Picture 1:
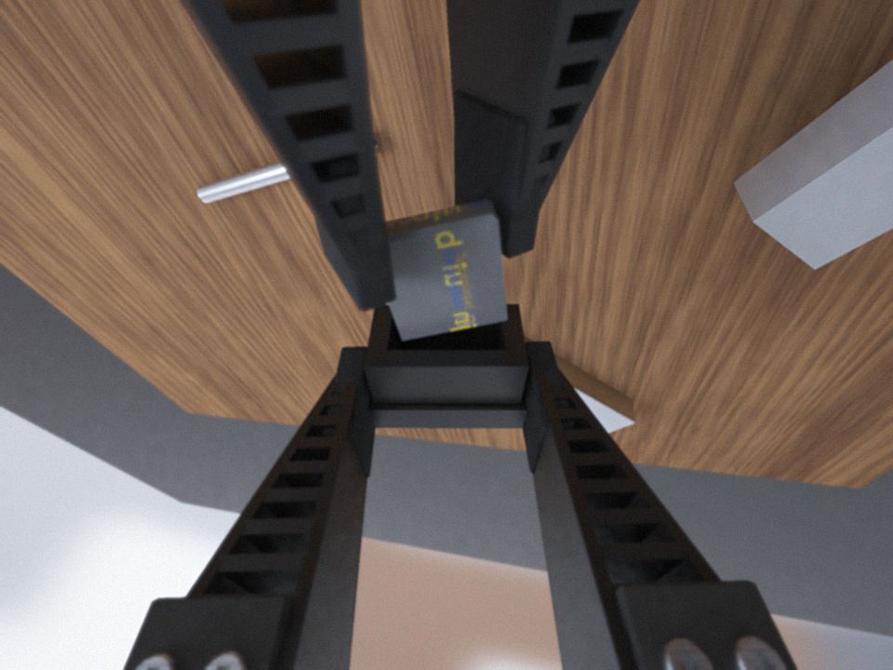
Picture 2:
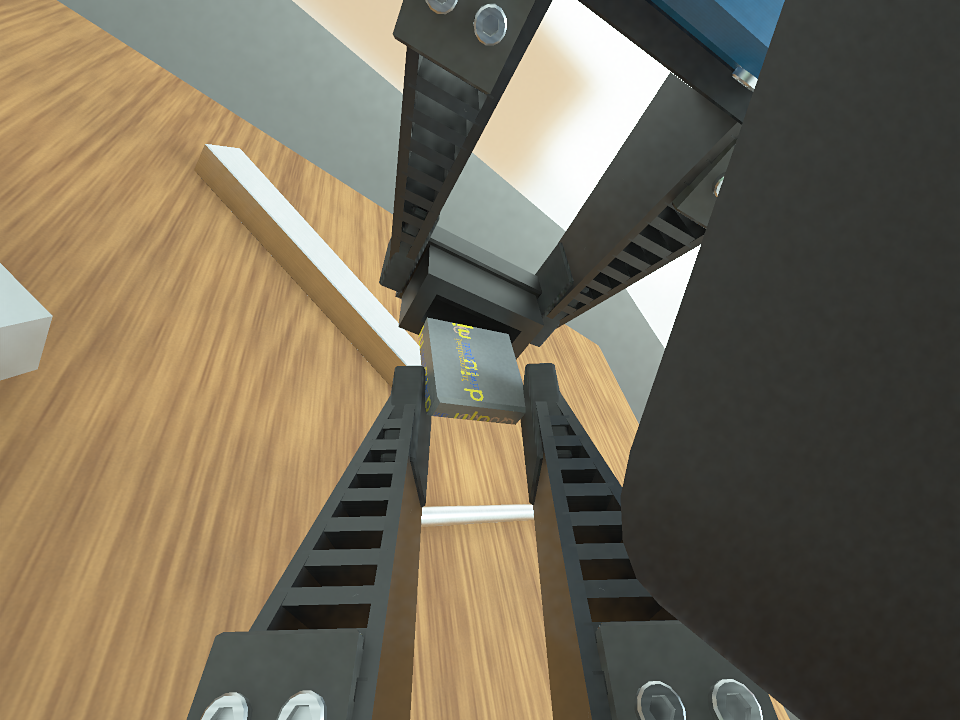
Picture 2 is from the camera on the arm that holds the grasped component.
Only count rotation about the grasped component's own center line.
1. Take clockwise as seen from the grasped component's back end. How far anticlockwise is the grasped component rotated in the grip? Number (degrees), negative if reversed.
-25

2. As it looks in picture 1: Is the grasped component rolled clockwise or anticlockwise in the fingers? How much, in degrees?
25° clockwise

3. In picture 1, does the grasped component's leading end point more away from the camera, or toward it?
away

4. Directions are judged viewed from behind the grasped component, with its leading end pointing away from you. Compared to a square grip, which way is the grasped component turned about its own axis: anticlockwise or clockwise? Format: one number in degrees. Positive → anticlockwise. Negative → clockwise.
-25

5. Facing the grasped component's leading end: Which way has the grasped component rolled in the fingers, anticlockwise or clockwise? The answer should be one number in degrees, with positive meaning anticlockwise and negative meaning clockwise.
25
